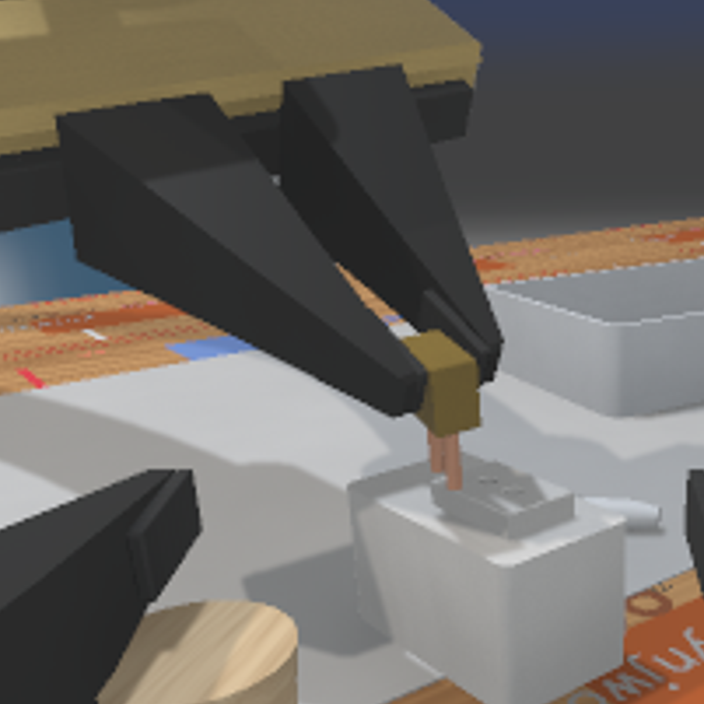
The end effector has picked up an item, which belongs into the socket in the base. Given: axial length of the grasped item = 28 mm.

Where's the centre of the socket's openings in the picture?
(500, 485)
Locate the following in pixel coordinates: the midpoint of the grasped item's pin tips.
(446, 477)
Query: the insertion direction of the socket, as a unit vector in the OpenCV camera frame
[0.02, 0.93, 0.37]
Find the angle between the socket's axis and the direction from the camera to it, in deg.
68.5 degrees
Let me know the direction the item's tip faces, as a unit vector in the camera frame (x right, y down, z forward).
[0.03, 0.86, 0.52]
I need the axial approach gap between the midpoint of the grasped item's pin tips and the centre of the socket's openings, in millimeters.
2.3 mm
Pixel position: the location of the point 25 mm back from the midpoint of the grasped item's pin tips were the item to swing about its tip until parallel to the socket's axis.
(439, 354)
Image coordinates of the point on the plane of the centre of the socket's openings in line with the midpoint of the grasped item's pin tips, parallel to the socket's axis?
(447, 488)
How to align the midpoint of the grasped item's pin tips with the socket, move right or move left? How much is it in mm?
Right, 10.7 mm
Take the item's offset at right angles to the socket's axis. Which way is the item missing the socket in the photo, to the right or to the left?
It's missing it to the left.
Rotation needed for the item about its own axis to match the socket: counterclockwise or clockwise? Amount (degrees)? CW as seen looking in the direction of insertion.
Hard to tell from this view: probably between 8.0 degrees clockwise and 21.0 degrees counterclockwise. I'd look again from closer, or from another side.
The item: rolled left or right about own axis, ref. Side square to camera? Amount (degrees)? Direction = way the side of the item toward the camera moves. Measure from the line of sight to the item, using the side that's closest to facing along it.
Can't tell exactly from this view: somewhere between 12.0 degrees right and 41.0 degrees right. I'd look again from closer, or from another side.
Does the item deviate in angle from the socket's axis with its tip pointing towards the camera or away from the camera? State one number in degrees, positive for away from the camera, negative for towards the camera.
9.7
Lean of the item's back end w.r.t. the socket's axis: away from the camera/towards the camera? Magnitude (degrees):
Towards, 9.7 degrees
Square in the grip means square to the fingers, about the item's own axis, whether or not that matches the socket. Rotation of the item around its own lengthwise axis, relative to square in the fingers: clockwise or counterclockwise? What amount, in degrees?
Hard to tell from this view: somewhere between 31.0 degrees clockwise and 2.0 degrees clockwise. A closer look or another angle would help.
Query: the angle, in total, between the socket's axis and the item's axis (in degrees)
9.7 degrees
